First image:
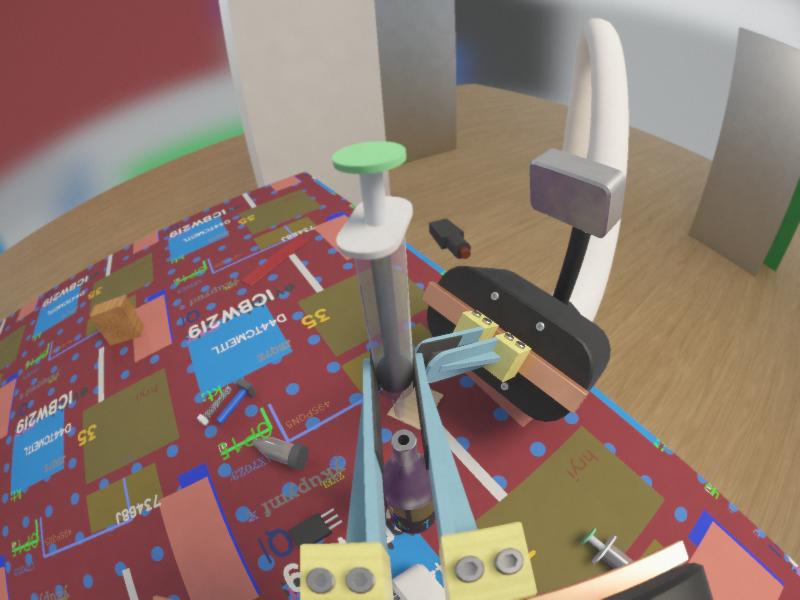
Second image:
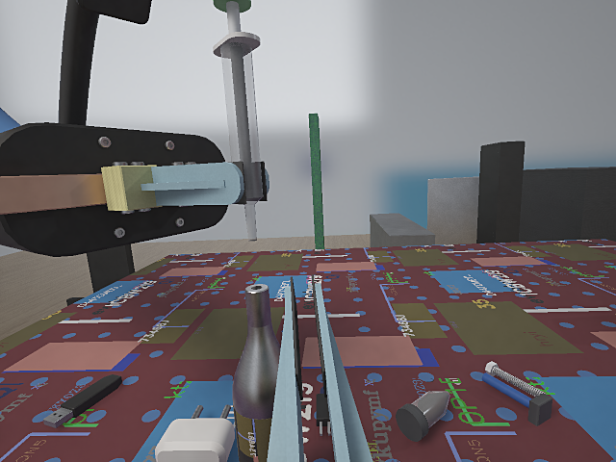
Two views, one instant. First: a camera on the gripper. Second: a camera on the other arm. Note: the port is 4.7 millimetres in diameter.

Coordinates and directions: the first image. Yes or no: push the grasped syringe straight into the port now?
Yes. It's lined up and straight, so slide it straight in.
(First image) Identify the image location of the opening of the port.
(403, 439)
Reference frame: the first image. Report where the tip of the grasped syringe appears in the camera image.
(400, 413)
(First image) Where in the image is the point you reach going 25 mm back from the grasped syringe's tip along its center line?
(394, 371)
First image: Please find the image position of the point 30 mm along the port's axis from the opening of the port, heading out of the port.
(398, 400)
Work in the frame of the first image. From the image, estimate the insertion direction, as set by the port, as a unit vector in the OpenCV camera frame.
[0.06, 0.74, 0.67]
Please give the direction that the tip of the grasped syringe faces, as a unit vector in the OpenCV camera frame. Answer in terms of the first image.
[0.06, 0.74, 0.67]
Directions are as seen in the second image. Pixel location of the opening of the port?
(256, 287)
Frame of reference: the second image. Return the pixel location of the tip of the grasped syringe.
(252, 240)
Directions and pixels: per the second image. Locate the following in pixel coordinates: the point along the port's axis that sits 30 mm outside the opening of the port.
(250, 218)
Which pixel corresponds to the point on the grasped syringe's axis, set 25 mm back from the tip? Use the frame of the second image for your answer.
(247, 180)
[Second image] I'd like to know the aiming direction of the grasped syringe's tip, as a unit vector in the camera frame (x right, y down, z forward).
[0.05, 0.98, 0.18]
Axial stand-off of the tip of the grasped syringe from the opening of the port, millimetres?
20.9 mm
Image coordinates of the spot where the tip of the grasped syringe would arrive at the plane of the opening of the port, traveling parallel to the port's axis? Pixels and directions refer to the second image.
(256, 287)
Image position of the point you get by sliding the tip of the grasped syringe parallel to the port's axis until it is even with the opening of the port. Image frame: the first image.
(403, 439)
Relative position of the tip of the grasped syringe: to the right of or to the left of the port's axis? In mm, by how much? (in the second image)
0.0 mm
